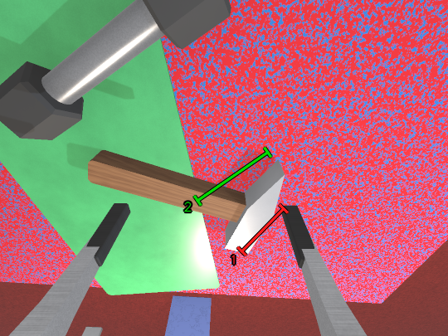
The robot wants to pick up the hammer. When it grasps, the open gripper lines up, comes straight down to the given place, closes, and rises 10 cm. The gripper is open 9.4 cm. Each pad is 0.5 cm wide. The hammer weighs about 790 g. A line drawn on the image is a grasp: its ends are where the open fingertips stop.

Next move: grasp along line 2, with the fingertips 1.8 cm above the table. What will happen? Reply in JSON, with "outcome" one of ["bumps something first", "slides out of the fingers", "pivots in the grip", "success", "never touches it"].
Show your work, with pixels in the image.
Open fingertips: (197, 200) and (267, 152)
Way in: a finger hits the hammer at (189, 205).
Answer: {"outcome": "bumps something first"}
